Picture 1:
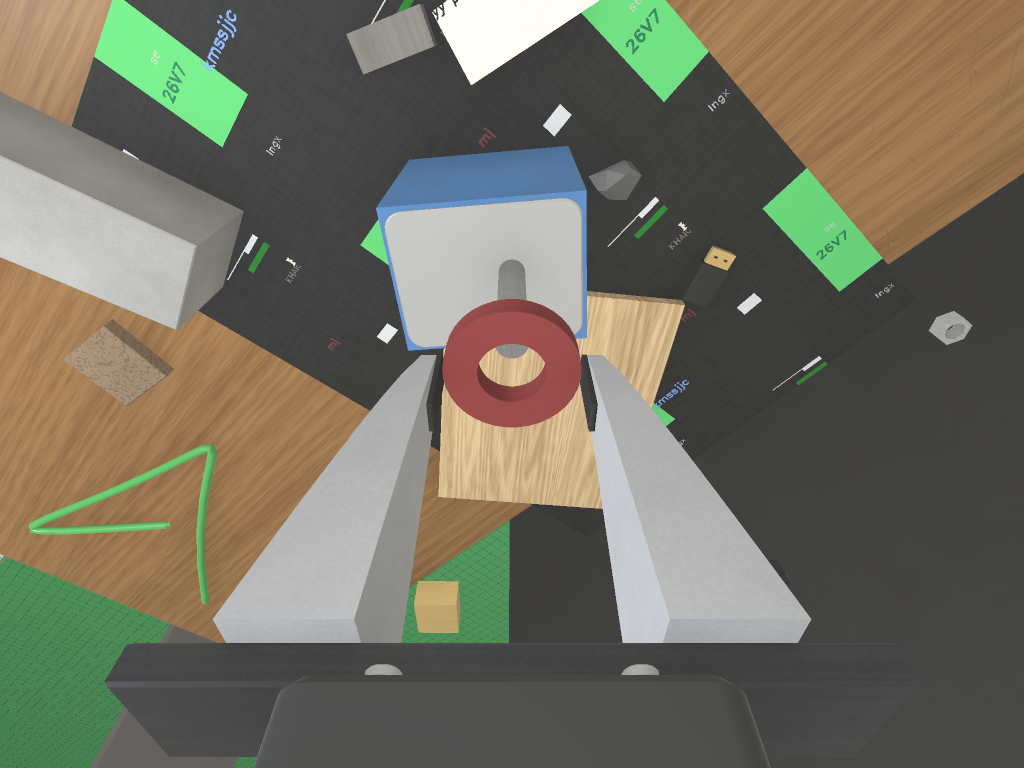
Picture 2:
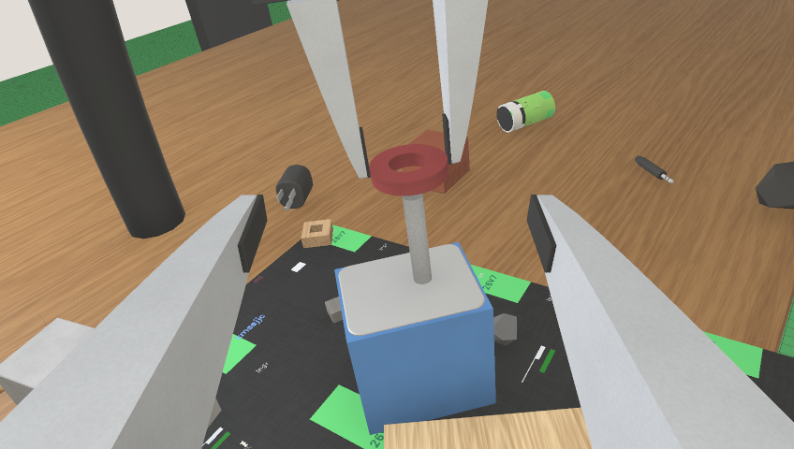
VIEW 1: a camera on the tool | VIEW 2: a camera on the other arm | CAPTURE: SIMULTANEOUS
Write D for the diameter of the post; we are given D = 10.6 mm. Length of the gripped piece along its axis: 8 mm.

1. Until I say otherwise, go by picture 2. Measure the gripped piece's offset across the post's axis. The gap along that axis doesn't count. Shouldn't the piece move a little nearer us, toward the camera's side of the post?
Yes
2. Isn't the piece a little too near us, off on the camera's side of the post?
No
